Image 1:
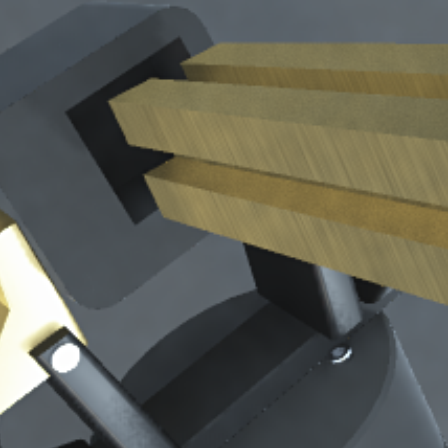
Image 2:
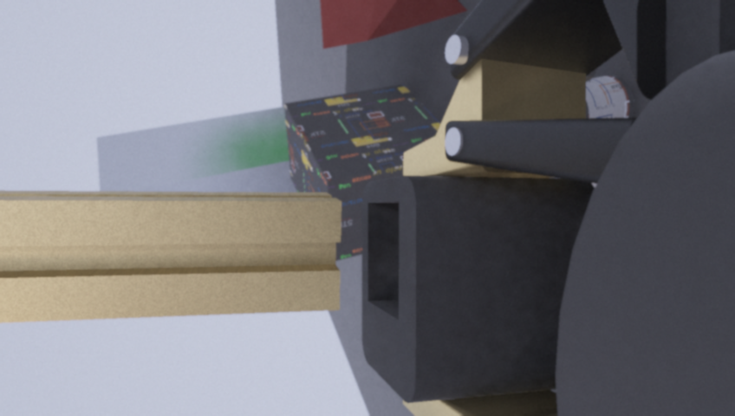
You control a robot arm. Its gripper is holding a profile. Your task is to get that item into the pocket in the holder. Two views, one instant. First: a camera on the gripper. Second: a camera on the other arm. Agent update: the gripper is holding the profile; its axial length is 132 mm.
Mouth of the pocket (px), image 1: (157, 130)
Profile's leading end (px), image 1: (192, 128)
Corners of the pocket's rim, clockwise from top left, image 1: (64, 111), (179, 36), (242, 147), (135, 225)
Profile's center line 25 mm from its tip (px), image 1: (261, 138)
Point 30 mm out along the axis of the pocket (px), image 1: (239, 152)
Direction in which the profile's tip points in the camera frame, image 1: [-0.55, 0.01, 0.84]
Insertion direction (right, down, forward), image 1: [-0.57, -0.04, 0.82]
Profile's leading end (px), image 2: (332, 246)
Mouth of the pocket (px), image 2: (381, 255)
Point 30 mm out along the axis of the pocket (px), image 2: (229, 258)
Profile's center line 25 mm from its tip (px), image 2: (201, 248)
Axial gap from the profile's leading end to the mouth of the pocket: 10.2 mm
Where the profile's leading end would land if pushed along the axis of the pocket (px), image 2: (381, 246)
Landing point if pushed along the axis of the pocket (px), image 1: (166, 122)

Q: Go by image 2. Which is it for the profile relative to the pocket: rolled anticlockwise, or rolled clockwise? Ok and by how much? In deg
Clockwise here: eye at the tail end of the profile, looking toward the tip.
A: 6° clockwise

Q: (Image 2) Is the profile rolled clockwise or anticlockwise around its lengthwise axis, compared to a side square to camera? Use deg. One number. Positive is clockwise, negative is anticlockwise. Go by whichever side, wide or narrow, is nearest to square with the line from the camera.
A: +10

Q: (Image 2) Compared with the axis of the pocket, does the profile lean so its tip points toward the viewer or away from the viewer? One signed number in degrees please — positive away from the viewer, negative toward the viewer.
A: -3

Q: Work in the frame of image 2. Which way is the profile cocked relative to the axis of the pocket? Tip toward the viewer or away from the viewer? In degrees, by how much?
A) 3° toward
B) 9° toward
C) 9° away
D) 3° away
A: A
